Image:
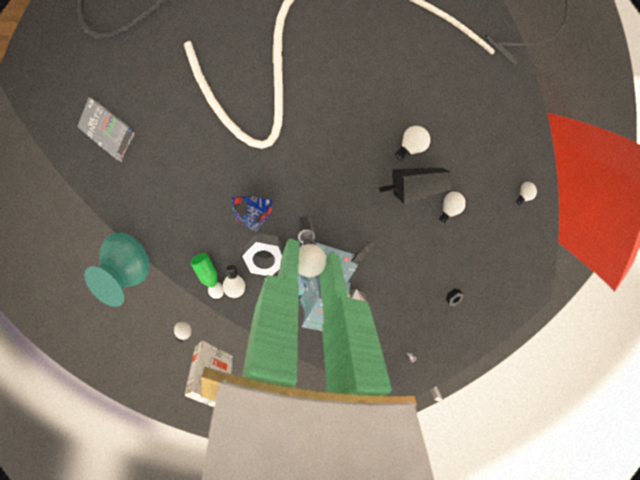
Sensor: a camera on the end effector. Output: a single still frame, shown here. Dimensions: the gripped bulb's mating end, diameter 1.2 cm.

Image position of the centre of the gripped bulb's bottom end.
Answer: (309, 243)
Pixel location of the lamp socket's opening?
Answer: (306, 236)
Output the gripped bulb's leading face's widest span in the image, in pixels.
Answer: 13 px
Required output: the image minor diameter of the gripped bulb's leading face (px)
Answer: 11 px
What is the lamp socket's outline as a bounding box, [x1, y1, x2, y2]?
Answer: [299, 231, 313, 242]
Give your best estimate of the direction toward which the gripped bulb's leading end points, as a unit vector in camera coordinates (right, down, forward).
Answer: [-0.05, -0.50, 0.87]
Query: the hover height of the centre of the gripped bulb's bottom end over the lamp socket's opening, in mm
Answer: 12 mm
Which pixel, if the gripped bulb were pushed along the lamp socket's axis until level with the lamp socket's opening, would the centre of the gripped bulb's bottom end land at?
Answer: (308, 236)
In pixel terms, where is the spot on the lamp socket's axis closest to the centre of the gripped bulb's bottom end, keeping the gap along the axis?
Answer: (307, 243)
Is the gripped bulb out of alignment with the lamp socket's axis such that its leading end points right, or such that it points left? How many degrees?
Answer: Right, 5 degrees
